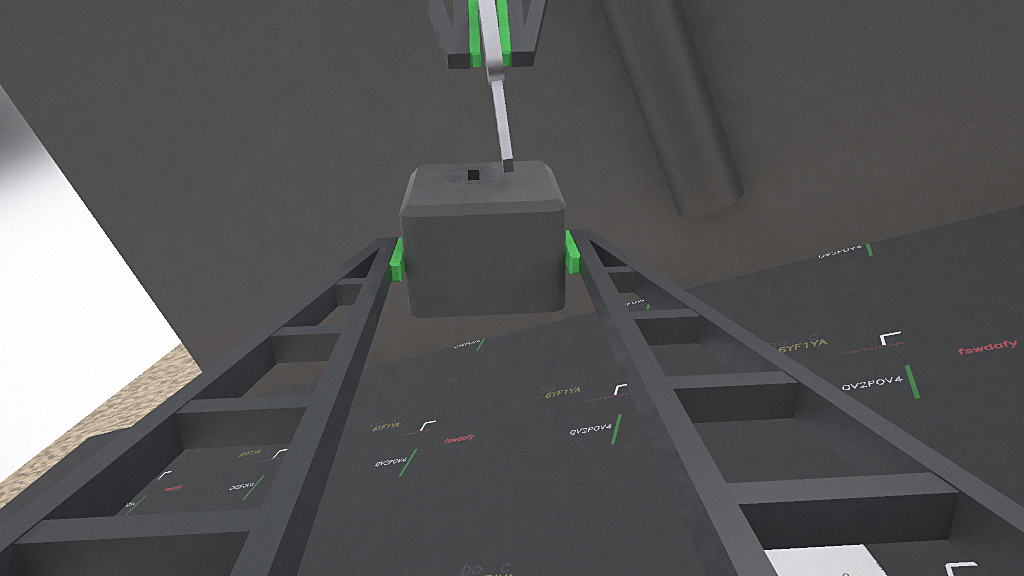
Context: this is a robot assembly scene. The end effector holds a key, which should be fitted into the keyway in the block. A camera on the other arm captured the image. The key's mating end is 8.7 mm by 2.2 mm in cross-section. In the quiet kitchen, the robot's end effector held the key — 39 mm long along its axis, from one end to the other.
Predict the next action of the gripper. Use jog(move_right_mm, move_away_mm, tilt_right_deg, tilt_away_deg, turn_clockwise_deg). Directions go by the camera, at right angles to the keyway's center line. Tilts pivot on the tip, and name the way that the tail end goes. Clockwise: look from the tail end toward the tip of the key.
jog(-8.0, 6.9, 6, -12, 0)
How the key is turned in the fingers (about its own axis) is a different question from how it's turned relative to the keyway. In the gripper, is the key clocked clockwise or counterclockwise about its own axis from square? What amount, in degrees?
clockwise, 1 degree
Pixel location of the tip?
[508, 172]
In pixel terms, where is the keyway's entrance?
[473, 175]
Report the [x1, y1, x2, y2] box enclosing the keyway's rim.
[468, 169, 479, 180]
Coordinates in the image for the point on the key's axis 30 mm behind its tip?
[489, 29]
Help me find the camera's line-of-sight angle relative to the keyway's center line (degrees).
75 degrees
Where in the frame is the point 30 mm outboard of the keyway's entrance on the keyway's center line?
[466, 37]
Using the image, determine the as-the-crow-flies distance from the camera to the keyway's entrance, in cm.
16.1 cm
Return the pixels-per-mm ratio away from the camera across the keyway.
1.1
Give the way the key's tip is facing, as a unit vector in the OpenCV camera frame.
[0.14, 0.96, 0.22]
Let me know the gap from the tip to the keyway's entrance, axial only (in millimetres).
2.2 mm
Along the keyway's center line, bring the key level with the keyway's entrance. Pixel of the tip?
[509, 181]
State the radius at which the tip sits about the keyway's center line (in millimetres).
10.5 mm
